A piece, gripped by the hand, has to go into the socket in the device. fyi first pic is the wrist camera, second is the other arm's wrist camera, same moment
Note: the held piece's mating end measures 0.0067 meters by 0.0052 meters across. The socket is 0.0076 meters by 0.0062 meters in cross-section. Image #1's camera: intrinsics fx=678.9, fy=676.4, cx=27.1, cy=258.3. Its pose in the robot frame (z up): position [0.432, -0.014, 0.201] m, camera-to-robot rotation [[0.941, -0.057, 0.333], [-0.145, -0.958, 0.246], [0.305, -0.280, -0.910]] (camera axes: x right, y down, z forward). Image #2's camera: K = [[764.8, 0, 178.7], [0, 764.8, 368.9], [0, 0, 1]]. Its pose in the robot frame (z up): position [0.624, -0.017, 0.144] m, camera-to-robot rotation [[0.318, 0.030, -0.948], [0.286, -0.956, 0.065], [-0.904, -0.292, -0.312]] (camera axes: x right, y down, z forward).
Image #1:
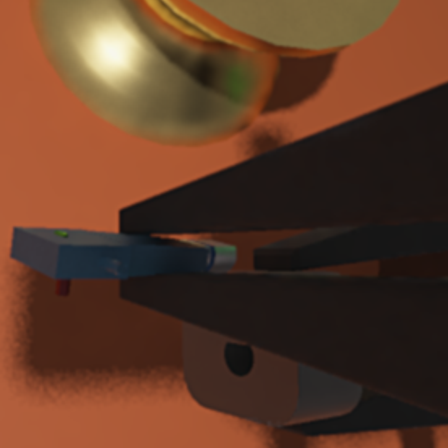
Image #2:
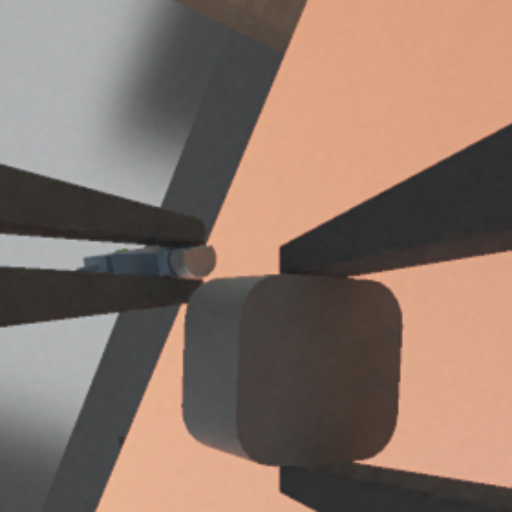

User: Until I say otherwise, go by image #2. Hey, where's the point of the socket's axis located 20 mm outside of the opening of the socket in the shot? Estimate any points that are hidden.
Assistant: [198, 366]
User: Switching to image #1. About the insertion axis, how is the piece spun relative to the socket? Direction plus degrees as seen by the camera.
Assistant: CW 12°
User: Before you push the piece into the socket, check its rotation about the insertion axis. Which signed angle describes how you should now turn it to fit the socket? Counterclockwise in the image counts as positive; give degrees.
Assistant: +12°
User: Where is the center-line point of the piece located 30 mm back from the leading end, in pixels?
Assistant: [74, 252]
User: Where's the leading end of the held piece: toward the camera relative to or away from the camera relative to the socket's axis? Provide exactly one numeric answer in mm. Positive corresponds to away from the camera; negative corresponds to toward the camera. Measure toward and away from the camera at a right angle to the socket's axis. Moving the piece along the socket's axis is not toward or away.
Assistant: -8
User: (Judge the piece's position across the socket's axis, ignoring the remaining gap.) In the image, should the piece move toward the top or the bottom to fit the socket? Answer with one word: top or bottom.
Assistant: bottom
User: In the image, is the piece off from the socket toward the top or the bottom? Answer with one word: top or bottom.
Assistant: top
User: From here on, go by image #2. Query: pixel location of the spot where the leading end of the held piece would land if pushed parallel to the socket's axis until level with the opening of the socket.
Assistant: [229, 255]
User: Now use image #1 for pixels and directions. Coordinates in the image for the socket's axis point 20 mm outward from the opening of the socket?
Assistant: [152, 365]
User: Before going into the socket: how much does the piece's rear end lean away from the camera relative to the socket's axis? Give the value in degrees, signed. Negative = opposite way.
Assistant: -1
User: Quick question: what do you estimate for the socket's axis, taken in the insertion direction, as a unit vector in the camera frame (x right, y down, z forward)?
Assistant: [0.88, -0.01, 0.47]
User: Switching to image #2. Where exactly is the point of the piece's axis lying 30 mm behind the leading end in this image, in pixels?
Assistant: [129, 263]
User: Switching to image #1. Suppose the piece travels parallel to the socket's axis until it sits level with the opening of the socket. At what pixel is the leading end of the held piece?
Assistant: [262, 253]
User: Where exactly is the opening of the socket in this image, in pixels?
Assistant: [238, 356]
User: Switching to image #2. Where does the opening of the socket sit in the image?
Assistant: [256, 375]
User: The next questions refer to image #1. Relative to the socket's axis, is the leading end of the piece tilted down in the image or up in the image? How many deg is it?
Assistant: Down, 1°
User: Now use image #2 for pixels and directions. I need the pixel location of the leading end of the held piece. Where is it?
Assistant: [200, 258]
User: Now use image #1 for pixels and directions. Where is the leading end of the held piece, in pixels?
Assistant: [222, 254]
